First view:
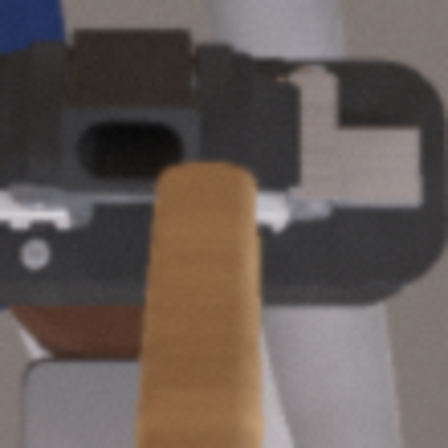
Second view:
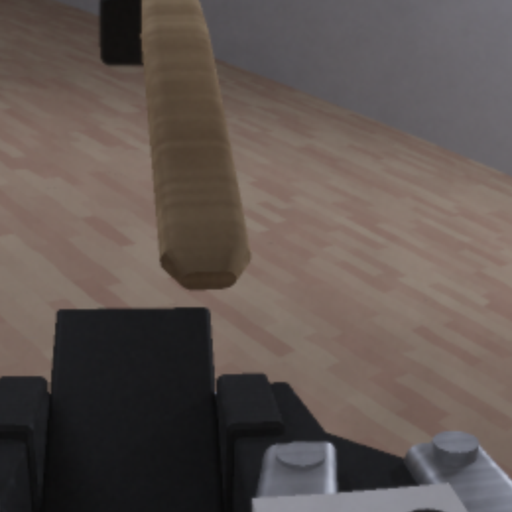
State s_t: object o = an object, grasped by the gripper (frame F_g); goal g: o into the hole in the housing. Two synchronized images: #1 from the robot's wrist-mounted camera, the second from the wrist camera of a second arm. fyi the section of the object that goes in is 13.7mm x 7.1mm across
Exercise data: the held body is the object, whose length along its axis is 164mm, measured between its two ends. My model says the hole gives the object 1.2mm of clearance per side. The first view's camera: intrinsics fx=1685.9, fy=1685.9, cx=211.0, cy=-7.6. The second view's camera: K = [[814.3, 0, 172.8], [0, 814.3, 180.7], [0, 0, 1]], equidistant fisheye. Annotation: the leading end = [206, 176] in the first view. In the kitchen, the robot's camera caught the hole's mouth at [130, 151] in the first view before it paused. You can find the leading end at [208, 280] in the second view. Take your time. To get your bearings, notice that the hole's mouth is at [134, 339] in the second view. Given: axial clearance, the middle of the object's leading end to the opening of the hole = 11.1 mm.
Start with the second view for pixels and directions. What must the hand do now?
Tilt the object's back end 3 degrees to the right and 3 degrees away from the viewer, pivoting on its leading end. Shift the object 10.7 mm to the left and 1.0 mm toward the viewer. Then push it straight in.
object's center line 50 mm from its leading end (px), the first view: [201, 370]
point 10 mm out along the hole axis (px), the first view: [130, 177]
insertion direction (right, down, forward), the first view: [-0.04, -0.28, 0.96]
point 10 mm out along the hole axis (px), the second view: [134, 284]
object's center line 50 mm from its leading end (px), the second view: [180, 72]
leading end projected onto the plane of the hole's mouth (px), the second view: [213, 341]
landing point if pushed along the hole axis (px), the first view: [203, 147]
